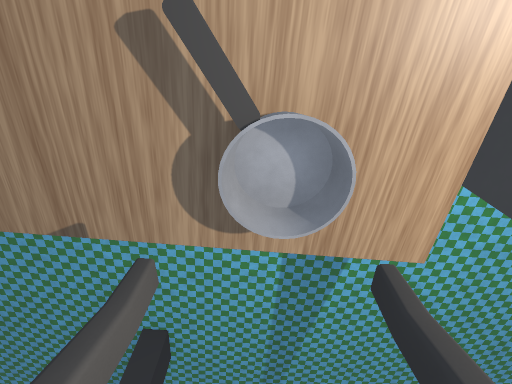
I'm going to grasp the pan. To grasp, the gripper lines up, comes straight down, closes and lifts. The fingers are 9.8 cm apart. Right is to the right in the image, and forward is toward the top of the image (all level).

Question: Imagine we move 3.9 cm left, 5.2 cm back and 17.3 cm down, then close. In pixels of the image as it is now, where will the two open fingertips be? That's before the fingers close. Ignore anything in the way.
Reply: (183, 194) and (271, 196)

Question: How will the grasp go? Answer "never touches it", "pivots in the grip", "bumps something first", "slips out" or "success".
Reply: pivots in the grip

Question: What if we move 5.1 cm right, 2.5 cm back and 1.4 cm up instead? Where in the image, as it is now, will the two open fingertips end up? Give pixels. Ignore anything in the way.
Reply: (267, 337) and (488, 343)

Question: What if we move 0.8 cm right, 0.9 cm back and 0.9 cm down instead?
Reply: (182, 273) and (380, 278)

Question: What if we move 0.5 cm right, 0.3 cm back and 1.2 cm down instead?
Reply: (175, 260) and (373, 265)

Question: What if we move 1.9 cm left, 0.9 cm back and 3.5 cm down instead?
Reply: (147, 241) and (315, 244)
